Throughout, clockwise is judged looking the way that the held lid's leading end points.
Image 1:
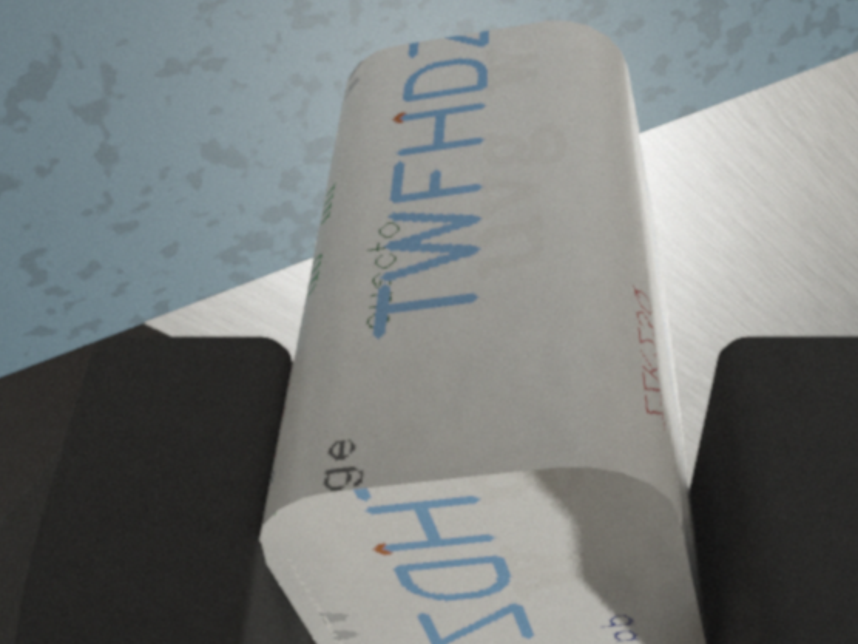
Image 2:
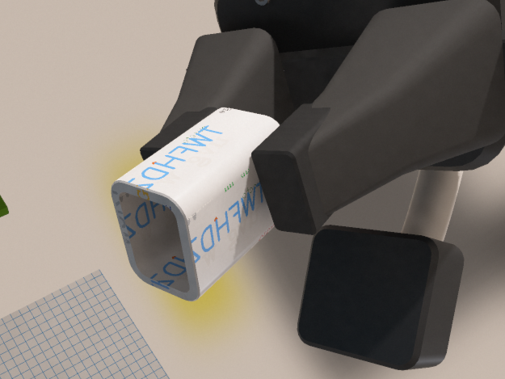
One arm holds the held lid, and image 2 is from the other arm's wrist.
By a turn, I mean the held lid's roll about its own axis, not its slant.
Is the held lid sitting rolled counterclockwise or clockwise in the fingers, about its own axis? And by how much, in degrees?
12° counterclockwise
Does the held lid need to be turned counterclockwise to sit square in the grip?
No
